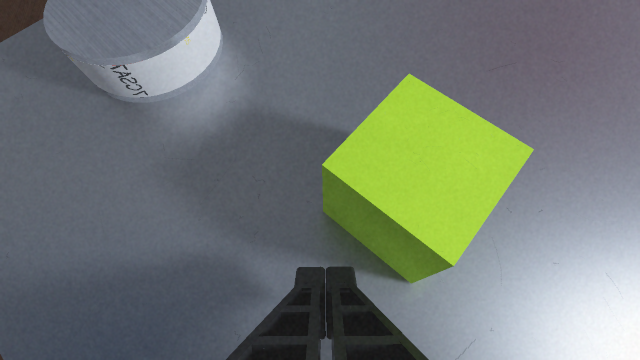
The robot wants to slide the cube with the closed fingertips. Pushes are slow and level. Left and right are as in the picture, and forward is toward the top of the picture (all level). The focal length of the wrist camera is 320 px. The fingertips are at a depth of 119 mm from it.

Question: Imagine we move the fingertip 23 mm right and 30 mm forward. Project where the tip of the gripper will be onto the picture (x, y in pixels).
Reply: (382, 211)

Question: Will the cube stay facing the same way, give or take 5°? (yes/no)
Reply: yes

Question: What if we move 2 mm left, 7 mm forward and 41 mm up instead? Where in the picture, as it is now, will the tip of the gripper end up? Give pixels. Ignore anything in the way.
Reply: (318, 248)

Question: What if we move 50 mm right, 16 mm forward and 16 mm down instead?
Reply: (440, 252)
